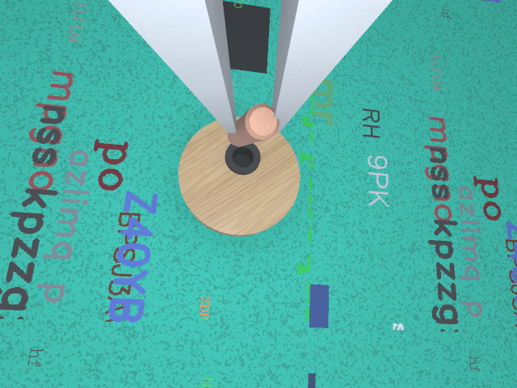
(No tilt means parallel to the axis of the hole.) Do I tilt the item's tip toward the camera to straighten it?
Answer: Yes.

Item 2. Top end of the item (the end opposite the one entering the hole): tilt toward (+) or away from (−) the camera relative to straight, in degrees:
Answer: 16°

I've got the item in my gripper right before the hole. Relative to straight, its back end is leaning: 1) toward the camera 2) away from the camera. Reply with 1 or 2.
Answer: 1

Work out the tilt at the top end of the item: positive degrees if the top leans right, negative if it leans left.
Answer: +8°

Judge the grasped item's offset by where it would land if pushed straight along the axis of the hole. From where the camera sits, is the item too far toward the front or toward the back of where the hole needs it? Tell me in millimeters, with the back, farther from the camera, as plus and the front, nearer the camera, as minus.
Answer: +3.7 mm

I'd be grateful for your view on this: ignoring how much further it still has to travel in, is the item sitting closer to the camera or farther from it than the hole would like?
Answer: farther

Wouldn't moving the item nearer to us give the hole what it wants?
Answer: Yes

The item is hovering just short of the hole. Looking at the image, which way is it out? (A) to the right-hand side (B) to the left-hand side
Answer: B
